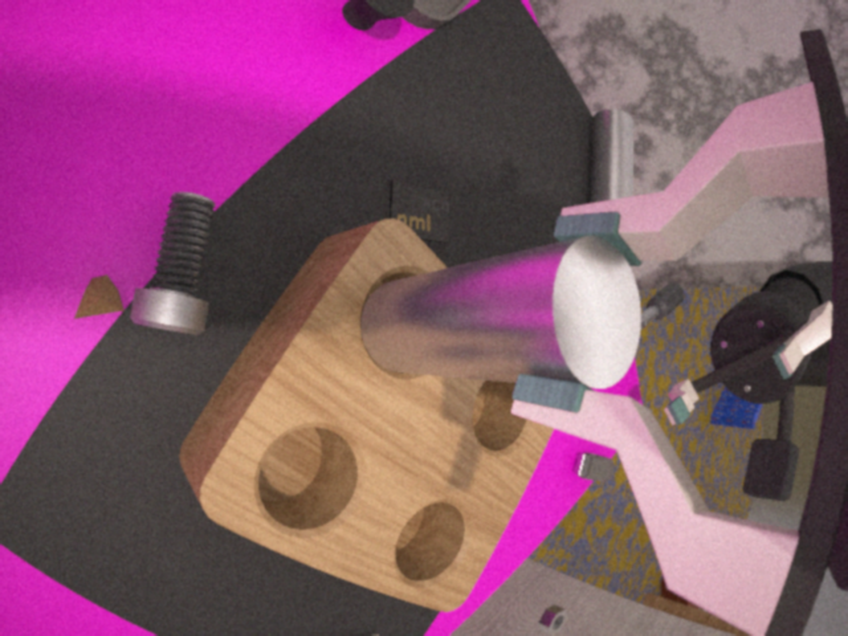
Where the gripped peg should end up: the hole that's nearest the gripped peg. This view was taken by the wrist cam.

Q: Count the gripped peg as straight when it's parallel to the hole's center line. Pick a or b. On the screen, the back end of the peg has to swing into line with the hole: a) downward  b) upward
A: a
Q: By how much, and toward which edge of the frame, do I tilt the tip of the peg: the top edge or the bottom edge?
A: 3° toward the top edge
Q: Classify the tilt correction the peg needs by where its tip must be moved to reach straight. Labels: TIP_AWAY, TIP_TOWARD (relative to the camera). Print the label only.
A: TIP_TOWARD
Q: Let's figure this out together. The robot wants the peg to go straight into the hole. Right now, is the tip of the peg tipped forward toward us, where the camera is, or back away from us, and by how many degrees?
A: Back away from us, 5 degrees.
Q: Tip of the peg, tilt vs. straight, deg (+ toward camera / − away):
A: -5°
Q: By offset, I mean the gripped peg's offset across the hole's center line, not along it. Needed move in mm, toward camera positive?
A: -5.5 mm
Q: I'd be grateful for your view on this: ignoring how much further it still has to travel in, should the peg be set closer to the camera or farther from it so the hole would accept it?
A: farther
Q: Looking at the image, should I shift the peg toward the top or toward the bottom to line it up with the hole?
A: Shift it toward the top of the image.
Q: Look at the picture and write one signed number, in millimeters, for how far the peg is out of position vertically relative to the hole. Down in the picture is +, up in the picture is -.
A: +1.2 mm
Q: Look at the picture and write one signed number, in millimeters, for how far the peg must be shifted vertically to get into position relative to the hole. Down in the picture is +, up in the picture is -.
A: -1.2 mm
